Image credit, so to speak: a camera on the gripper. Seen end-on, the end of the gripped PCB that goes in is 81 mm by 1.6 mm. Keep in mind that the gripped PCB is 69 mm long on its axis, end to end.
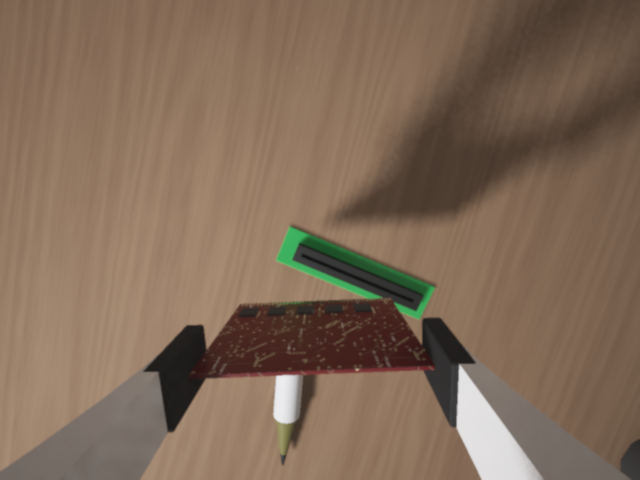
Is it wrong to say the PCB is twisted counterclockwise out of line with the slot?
No
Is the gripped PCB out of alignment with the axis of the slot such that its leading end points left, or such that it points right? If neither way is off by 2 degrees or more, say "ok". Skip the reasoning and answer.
ok
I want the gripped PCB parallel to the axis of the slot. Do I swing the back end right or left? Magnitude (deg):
0 degrees
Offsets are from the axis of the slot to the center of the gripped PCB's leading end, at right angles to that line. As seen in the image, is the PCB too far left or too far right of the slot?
Too far left
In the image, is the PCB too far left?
Yes
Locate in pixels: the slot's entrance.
[358, 278]
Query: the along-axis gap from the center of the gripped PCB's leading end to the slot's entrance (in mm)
42.0
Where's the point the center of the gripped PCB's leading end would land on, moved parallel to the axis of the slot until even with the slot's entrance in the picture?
[316, 280]
